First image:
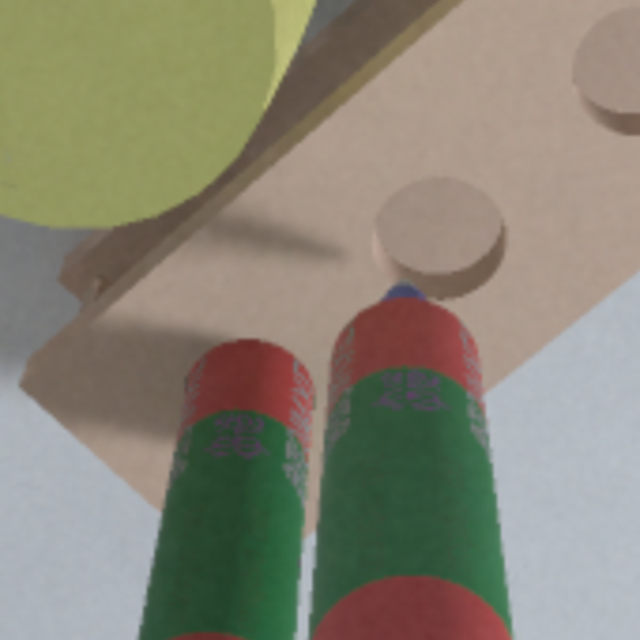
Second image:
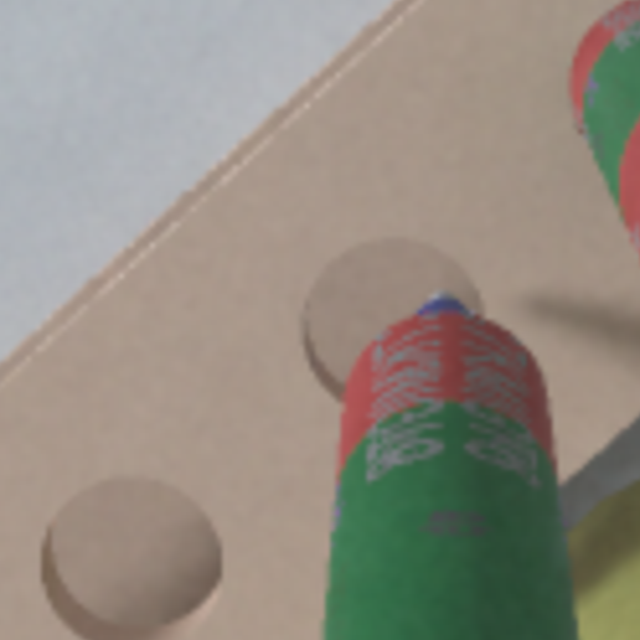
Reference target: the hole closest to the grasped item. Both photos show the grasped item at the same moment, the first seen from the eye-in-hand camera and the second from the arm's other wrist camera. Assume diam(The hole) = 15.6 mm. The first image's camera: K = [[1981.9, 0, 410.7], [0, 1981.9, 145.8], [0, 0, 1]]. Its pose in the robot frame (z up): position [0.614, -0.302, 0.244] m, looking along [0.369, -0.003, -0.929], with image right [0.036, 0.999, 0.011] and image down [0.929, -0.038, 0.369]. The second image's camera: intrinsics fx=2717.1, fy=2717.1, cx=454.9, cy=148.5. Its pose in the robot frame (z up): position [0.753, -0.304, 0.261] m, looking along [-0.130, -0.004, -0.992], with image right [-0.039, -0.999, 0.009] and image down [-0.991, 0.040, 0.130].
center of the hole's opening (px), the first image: (439, 239)
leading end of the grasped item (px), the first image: (403, 284)
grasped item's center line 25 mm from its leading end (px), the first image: (404, 363)
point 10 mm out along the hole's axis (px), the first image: (441, 276)
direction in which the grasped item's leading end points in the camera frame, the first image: [-0.01, -0.25, 0.97]
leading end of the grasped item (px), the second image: (443, 298)
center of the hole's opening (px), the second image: (393, 328)
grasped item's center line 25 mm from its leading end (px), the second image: (445, 402)
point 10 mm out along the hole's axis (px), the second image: (392, 353)
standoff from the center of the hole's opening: 4.7 mm
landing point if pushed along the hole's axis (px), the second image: (443, 288)
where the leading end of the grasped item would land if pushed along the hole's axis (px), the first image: (403, 266)
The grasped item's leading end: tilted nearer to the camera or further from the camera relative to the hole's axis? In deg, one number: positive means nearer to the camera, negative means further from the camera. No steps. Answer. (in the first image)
-7
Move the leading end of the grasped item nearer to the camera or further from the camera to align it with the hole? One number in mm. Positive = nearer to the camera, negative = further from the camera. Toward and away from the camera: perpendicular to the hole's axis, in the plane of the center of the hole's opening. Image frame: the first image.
3.3
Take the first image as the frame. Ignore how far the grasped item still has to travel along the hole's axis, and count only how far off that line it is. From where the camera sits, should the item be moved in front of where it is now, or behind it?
in front
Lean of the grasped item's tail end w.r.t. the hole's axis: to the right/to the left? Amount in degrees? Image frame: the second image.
0 degrees
